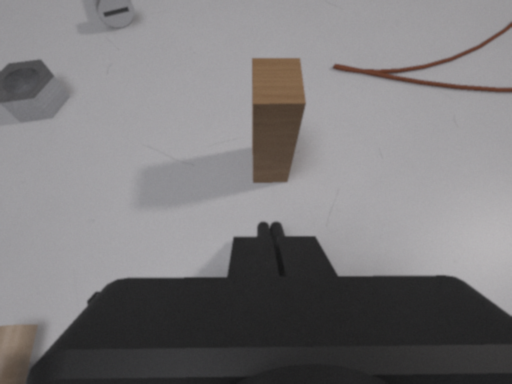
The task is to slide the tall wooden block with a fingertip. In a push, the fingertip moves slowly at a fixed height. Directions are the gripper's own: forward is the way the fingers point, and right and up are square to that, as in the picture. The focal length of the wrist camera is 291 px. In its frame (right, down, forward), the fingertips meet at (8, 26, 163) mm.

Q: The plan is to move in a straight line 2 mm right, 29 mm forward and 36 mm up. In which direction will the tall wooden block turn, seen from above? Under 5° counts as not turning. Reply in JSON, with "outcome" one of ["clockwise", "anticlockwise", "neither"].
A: {"outcome": "neither"}

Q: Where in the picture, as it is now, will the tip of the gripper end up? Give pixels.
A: (270, 167)

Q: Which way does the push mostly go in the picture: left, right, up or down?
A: up

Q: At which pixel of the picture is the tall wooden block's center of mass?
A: (272, 130)

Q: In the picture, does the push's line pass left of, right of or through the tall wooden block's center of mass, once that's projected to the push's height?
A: Through it

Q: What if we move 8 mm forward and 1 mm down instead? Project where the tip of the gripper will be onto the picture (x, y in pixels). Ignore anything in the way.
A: (268, 234)

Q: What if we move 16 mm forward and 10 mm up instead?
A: (268, 213)

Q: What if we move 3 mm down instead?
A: (270, 243)
